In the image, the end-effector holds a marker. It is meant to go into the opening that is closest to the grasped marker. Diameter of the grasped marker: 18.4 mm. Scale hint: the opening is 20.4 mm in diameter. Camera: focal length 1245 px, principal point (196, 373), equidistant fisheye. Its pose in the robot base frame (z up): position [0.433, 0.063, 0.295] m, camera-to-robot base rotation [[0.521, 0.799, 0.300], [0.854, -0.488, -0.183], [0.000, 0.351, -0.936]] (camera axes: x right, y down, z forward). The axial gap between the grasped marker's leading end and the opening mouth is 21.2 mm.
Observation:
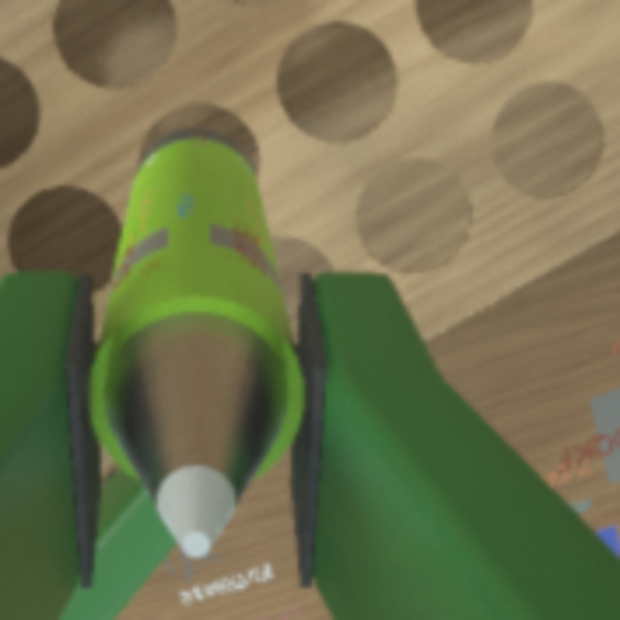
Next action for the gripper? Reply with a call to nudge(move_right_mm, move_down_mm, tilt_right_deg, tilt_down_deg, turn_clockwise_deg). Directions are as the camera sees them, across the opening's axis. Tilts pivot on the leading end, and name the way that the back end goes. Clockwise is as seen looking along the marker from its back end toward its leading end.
nudge(0.6, 0.6, 0, 0, 0)
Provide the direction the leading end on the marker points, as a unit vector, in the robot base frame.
[-0.01, 0.00, -1.00]
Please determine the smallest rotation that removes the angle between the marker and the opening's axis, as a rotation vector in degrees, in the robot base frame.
[0, 0, 0]
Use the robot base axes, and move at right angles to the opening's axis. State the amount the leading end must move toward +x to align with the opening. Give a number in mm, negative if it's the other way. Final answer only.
0.9
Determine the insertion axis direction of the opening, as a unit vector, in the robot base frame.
[0.00, 0.00, -1.00]
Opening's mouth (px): (199, 163)
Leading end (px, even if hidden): (196, 185)
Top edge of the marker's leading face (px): (196, 132)
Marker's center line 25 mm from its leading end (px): (196, 226)
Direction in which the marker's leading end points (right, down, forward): [0.00, -0.36, 0.93]
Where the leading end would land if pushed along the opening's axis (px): (196, 159)
